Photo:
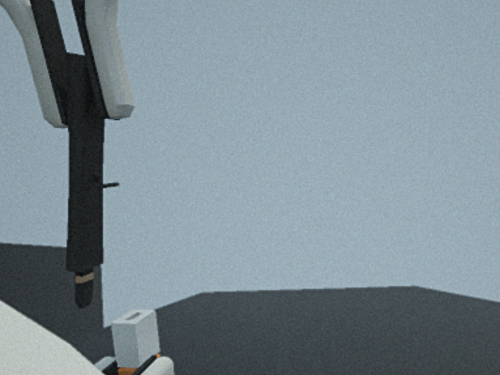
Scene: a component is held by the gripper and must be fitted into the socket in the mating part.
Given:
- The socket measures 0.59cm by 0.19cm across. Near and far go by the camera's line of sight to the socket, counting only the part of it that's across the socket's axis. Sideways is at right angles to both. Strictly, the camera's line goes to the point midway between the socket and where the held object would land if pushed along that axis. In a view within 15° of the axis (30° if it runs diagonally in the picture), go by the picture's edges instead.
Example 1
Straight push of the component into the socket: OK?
Not yet. Tilt the component's back end 8° left and 6° away from the camera, pivoting on its tip. Move the component 10.5 mm right and 5.4 mm toward the camera. Then guide it straight in.

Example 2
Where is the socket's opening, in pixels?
[134, 316]

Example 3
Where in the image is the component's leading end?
[84, 305]

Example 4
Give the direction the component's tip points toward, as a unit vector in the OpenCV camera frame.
[-0.16, 0.95, 0.28]

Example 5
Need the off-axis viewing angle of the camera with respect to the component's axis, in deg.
68

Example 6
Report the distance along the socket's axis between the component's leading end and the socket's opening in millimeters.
2.7 mm

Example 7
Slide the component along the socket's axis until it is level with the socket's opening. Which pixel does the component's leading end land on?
[86, 316]

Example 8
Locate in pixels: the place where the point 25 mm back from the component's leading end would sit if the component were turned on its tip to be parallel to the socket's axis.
[69, 202]
